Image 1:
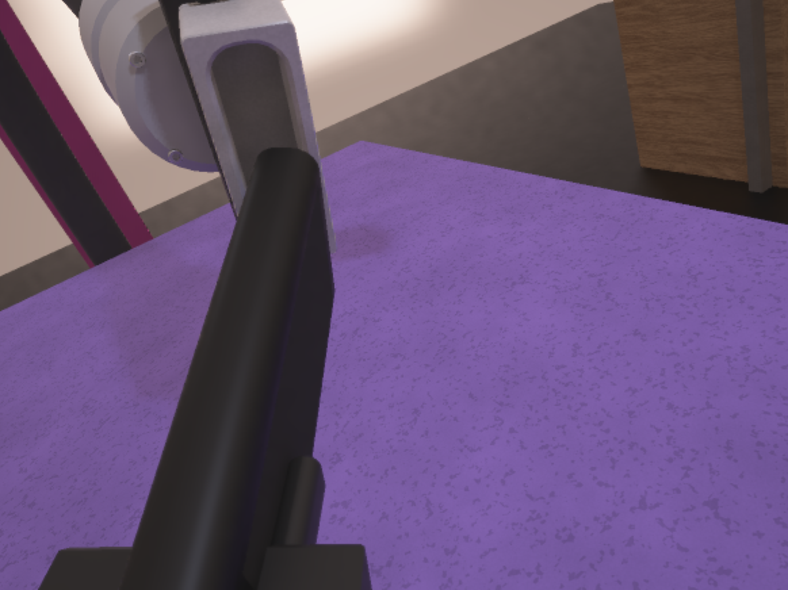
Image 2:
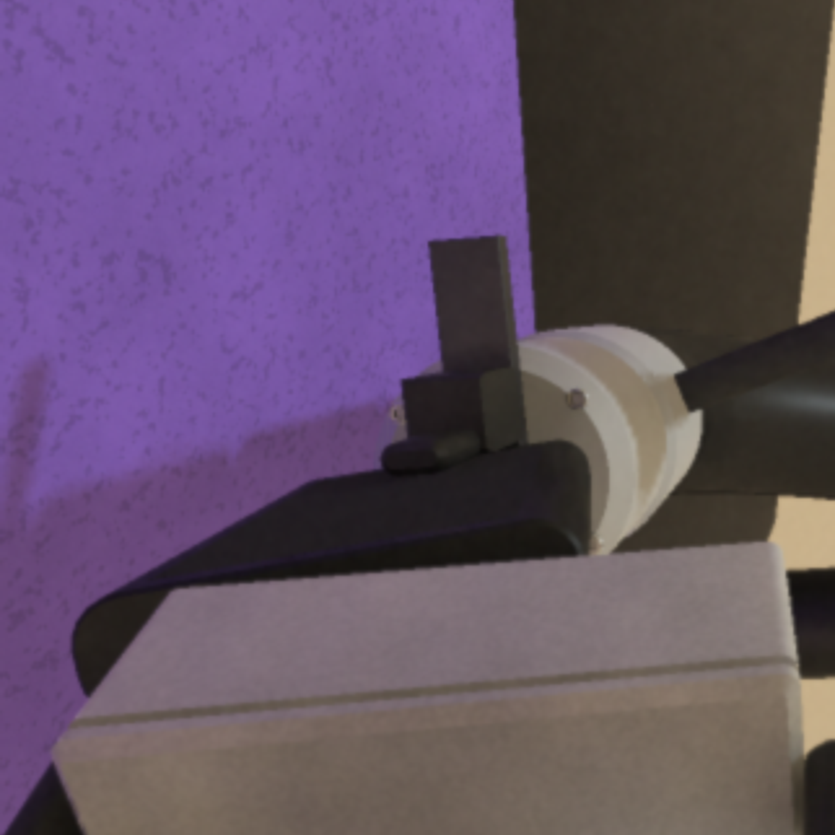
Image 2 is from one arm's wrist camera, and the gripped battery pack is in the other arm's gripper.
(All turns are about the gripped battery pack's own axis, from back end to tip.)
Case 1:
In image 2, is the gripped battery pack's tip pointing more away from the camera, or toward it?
toward
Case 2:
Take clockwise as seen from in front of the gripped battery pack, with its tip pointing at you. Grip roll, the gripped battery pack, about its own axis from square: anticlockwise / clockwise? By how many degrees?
anticlockwise, 3.6°
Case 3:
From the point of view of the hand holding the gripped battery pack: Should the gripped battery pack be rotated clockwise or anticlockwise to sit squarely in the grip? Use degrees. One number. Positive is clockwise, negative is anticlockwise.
-3.6
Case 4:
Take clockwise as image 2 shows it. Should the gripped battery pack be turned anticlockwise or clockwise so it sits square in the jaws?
clockwise
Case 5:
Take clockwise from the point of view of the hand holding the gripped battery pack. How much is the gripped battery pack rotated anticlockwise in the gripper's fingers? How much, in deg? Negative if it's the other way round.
-3.6
